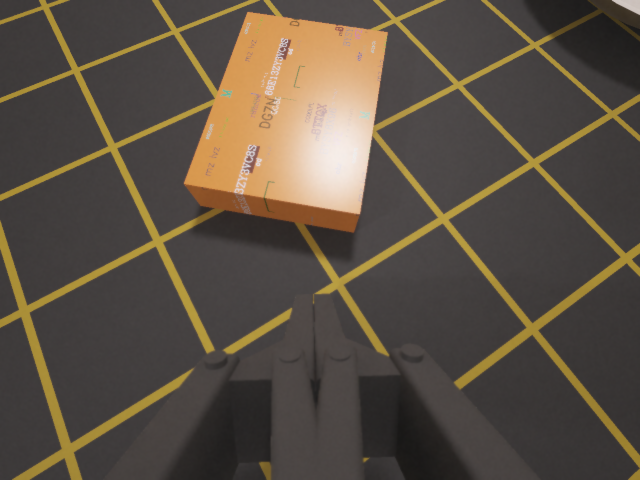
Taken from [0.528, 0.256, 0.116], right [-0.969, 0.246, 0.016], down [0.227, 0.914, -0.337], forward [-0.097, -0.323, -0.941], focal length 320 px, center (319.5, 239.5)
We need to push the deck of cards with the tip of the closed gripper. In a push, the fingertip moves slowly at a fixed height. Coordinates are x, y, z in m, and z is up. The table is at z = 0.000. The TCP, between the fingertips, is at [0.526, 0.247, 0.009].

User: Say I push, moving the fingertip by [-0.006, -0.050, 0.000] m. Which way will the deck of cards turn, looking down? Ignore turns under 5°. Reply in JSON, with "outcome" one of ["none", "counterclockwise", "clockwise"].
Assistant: {"outcome": "none"}

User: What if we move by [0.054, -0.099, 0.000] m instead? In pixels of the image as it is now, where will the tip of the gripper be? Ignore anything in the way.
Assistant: [127, 113]
